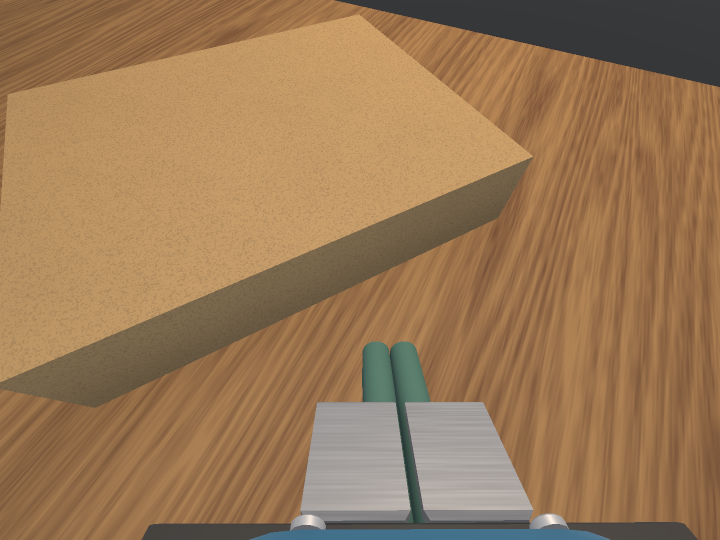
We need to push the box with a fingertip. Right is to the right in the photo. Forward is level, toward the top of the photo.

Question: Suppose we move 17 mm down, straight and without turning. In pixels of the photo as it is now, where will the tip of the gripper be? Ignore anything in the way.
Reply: [384, 376]

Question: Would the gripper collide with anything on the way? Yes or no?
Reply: No
